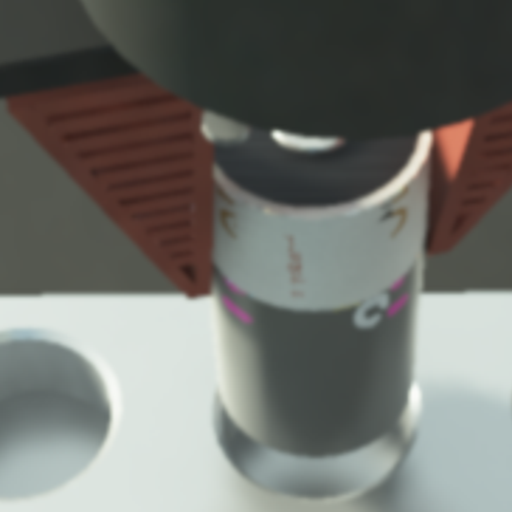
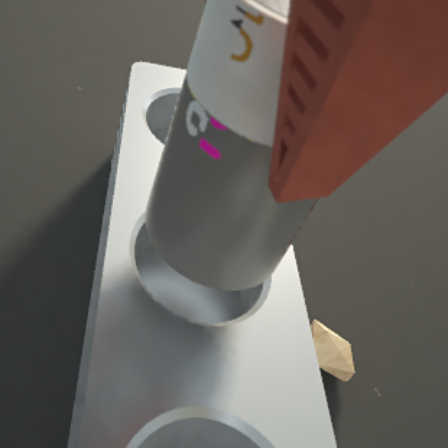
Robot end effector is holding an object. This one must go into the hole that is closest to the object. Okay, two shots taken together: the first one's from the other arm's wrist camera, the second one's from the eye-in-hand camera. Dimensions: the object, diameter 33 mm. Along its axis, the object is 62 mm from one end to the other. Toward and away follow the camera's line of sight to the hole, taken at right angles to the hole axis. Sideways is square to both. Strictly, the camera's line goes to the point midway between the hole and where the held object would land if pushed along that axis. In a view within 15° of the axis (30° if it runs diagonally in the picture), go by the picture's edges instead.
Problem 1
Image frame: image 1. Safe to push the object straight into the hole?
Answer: Yes. It's lined up and straight, so guide it straight in.
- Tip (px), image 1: [316, 374]
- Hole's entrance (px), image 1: [316, 410]
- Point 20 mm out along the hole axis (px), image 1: [316, 344]
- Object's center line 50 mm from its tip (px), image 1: [313, 177]
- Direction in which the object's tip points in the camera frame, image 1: [0.00, 0.60, 0.80]
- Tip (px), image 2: [213, 226]
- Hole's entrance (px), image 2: [201, 254]
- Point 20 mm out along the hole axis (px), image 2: [224, 202]
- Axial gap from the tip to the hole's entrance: 11.3 mm
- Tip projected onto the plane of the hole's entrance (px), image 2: [200, 254]
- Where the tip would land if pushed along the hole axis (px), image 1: [316, 411]

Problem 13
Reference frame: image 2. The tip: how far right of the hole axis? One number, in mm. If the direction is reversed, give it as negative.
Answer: 0.0
